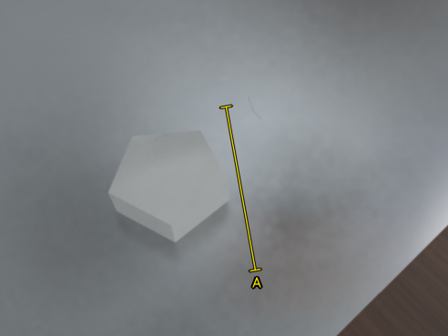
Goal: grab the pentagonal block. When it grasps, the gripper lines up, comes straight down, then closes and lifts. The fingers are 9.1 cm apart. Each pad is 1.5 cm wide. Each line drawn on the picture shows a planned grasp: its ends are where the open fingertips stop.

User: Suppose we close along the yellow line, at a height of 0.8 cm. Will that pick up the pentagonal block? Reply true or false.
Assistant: false
